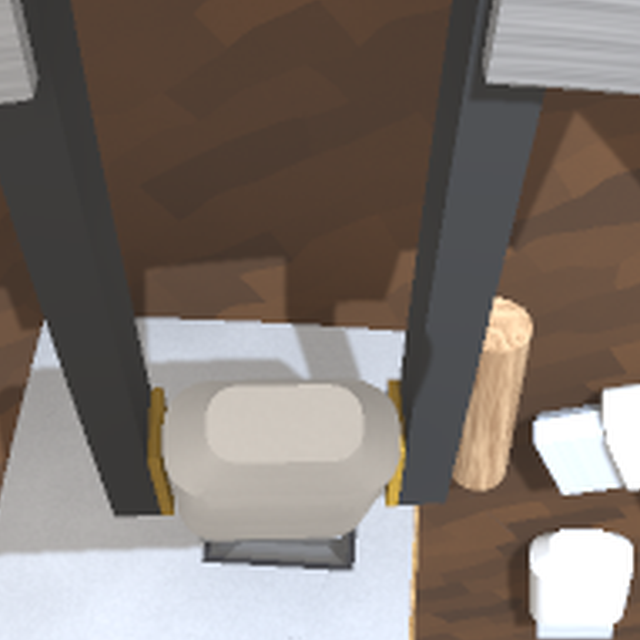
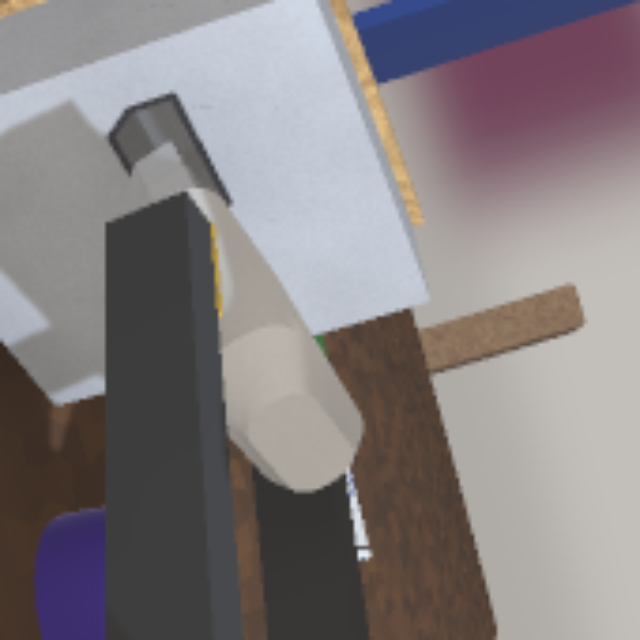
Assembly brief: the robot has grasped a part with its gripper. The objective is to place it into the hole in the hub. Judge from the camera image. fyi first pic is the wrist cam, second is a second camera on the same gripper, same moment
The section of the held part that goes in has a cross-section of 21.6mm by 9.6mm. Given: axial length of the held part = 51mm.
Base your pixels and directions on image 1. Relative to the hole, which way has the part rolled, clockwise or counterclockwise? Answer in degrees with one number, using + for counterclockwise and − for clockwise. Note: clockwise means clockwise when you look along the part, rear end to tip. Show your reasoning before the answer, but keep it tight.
Across its tip, its midline runs from (199, 512) to (339, 509)
Matched to the hole, that would run from (199, 504) to (338, 517)
So it's rolled about 7° counterclockwise
Answer: +7
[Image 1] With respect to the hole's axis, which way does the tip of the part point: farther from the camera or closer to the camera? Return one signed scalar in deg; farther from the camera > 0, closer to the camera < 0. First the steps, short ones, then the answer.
Tip at (269, 510)
50 mm back along its center line: (284, 424)
If it were straight, that would be at (254, 301)
The difference has a component of 111.6 px closer to the camera
At about 7.3 px/mm, that's 111.6 / 7.3 = 15.3 mm
Its rear end leans asin(15.3 / 50) = 18° that way, so its tip points farther from the camera
Answer: +18
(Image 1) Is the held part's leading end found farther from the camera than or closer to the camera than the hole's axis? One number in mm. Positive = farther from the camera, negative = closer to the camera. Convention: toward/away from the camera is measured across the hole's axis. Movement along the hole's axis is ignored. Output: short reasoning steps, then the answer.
Image 1: tip at (269, 510), hole at (280, 531)
Image 2: tip at (178, 209), hole at (166, 162)
Let g be the gap along the axis, d the offset away from image 1's camera, and s the offset to the right in image 1
s ≈ -1.5 mm
In image 1 it looks 3.4 mm out along the axis: 0.45 g + 0.89 d + 0.01 s = 3.4
In image 2 it looks 6.7 mm out along the axis: 0.67 g + 0.36 d - 0.64 s = 6.7
Solving: g = 8.9 mm, d = -0.7 mm
Answer: -0.7
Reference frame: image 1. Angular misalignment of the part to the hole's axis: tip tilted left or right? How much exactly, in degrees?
Left, 3°
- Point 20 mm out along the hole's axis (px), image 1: (276, 469)
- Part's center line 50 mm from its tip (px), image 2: (300, 441)
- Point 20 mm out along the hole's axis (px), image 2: (171, 261)
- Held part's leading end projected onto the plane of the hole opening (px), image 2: (175, 167)
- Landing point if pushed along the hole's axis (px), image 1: (271, 536)
